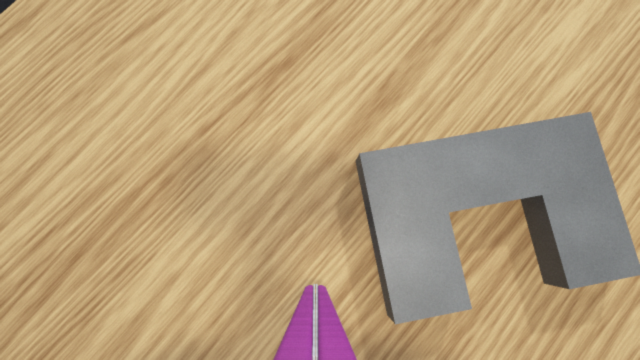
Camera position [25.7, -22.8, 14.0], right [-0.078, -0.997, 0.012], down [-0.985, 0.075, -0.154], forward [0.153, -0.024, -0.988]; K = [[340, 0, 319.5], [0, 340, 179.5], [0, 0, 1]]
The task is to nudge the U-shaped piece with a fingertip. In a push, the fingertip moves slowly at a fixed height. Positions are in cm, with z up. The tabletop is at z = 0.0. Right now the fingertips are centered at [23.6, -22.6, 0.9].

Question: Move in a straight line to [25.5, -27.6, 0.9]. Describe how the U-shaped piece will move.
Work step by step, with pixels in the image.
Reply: The push goes from [315, 289] to [440, 227].
In the image, it goes mostly right.
The center of mass is at [486, 203].
The push's line passes through the center of mass.
Pushing right, through the center of mass, slides it with almost no turn.
Answer: It slides along with almost no turn.

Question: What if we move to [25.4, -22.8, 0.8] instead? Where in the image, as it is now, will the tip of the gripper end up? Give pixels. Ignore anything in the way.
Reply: [317, 240]

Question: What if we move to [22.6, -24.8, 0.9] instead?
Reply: [376, 312]
